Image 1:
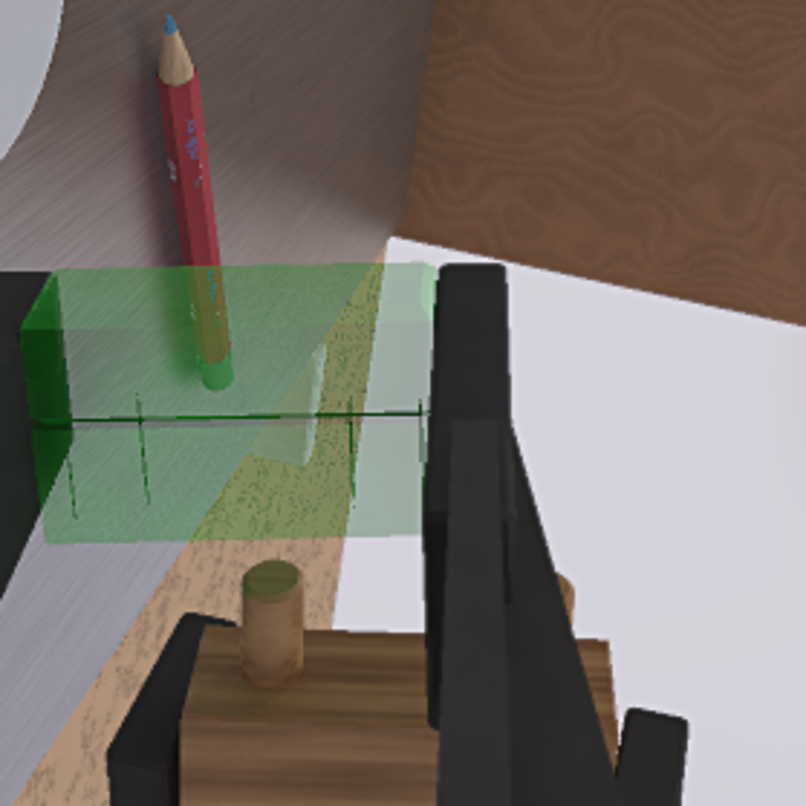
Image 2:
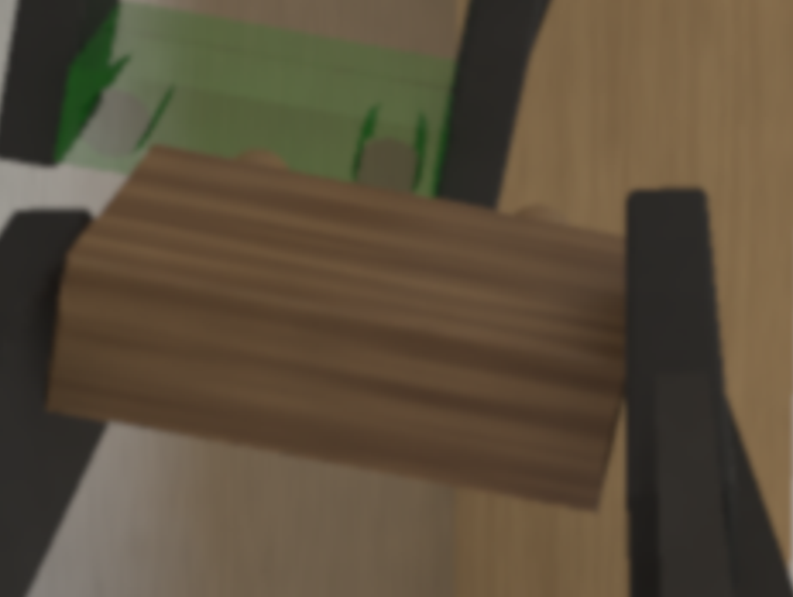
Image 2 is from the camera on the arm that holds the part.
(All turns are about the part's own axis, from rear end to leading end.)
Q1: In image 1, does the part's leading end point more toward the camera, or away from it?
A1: toward

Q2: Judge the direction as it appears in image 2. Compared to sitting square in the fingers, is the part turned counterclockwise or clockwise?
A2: clockwise

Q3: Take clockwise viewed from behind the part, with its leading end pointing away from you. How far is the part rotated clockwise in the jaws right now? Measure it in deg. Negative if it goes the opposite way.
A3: +14

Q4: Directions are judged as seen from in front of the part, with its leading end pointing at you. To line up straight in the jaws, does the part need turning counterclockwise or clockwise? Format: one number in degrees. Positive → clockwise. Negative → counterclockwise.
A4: +14
